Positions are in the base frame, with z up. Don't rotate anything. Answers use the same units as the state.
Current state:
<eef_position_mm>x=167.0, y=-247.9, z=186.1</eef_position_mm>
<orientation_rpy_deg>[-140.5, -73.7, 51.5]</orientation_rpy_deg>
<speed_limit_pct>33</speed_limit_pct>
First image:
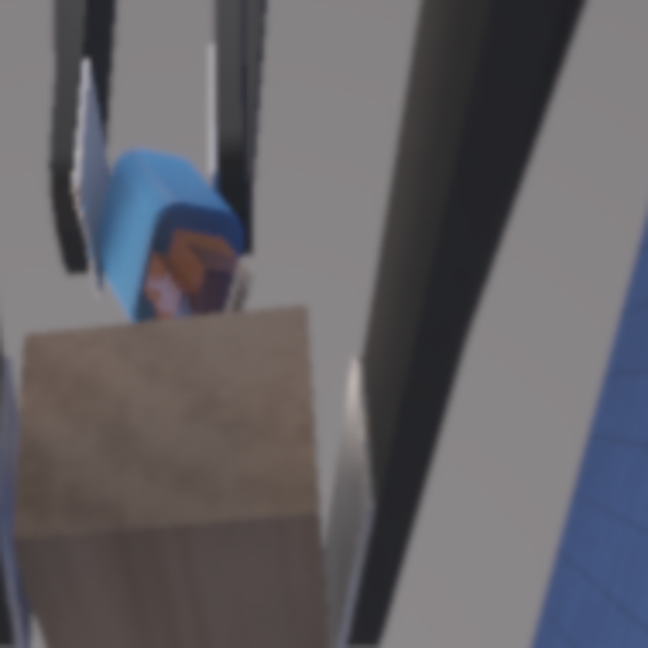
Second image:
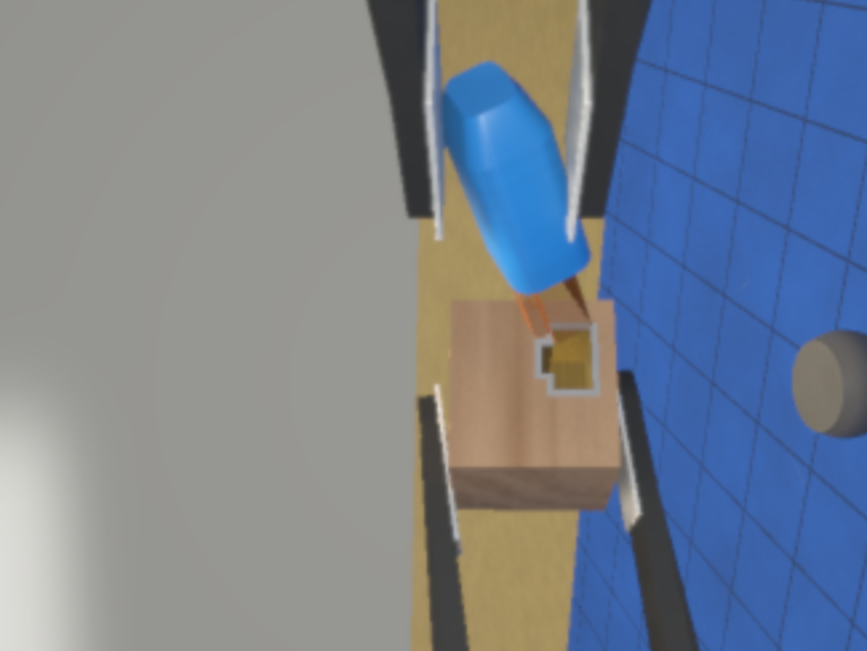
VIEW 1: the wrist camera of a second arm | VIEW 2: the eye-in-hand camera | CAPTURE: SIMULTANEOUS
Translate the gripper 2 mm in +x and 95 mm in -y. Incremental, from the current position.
x=2.0, y=-95.0, z=0.0
